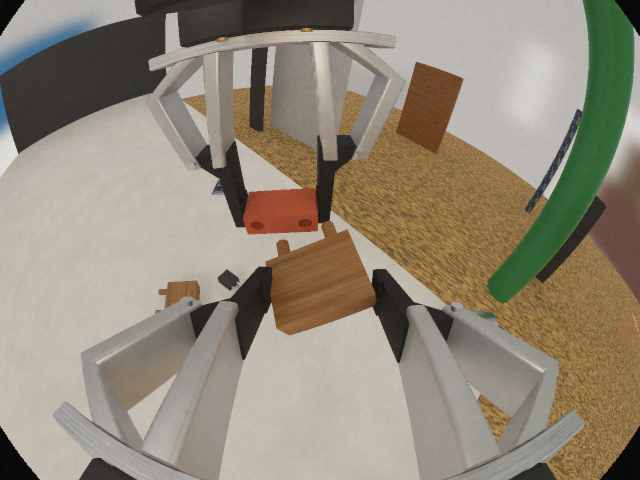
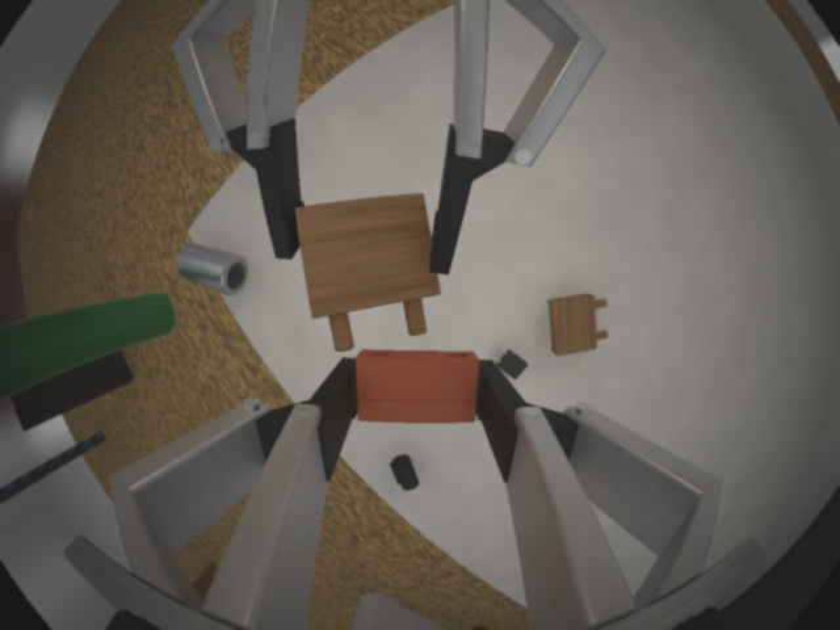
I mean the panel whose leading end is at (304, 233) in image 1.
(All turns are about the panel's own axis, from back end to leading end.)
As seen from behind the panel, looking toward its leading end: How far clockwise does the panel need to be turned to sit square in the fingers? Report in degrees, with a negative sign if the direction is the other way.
17.3

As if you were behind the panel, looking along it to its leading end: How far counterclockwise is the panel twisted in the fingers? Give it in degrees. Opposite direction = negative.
17.3

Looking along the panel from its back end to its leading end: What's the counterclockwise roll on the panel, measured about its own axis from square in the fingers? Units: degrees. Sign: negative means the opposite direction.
17.3

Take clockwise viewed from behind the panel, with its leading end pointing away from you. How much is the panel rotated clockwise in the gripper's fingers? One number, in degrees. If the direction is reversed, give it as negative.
-17.3
